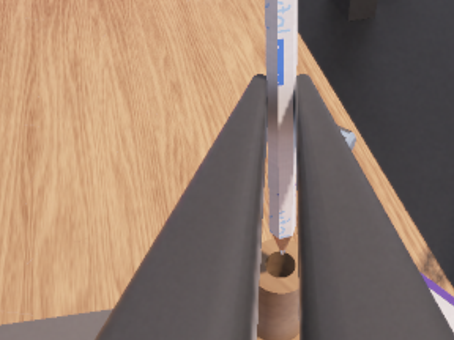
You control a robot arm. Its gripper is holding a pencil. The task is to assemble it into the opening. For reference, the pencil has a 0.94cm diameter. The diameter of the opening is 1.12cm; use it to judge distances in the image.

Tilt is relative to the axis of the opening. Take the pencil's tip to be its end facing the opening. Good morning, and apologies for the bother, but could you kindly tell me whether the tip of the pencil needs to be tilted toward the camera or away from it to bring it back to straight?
Away

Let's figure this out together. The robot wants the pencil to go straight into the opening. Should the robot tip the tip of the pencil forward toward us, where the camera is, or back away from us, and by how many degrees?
Back away from us, 4.9 degrees.

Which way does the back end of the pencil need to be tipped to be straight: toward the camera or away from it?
The back end needs to be tipped toward the camera.

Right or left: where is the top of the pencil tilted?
left

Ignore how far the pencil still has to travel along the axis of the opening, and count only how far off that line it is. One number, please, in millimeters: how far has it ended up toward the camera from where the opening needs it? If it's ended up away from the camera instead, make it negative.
+4 mm
